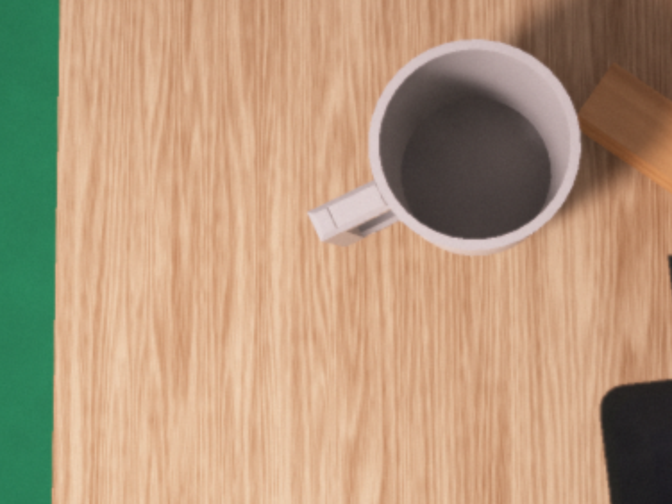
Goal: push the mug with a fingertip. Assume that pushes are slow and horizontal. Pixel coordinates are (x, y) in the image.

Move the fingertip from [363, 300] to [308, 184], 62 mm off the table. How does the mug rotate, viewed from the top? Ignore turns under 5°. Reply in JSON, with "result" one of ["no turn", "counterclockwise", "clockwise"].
{"result": "clockwise"}
